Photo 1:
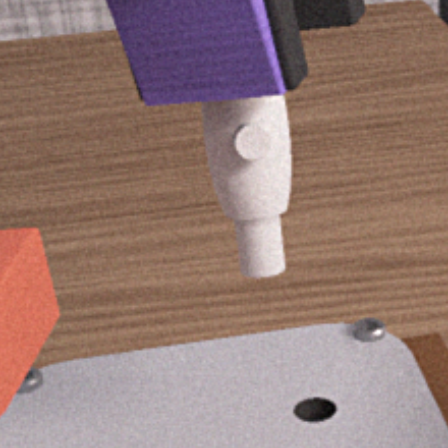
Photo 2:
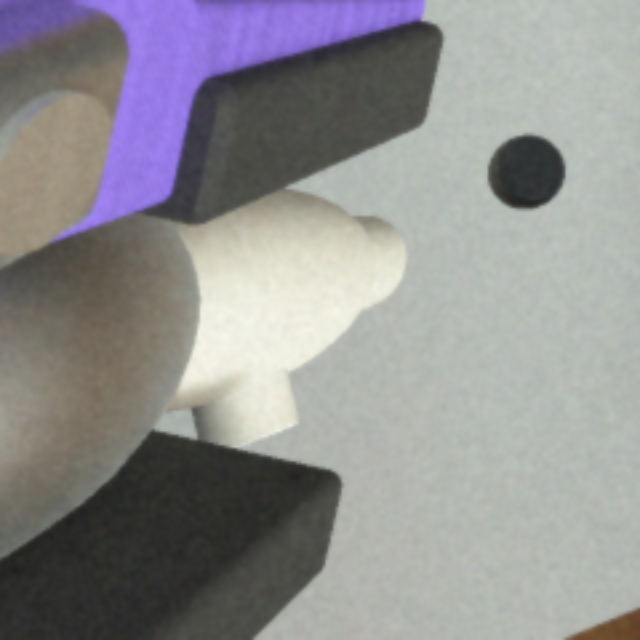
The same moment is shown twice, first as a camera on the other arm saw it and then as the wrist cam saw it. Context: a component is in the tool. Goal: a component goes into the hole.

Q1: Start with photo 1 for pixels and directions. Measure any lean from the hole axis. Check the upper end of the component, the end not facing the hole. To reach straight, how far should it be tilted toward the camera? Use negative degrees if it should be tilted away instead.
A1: 12°
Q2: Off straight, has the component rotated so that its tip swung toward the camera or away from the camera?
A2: Toward the camera
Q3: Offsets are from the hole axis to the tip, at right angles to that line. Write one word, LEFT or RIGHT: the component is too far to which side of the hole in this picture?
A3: LEFT
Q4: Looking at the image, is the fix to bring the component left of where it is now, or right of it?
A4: The fix is to bring it right.
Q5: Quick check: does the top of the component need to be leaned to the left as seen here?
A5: No.
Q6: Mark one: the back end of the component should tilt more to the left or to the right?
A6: right
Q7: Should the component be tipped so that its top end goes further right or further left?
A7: right
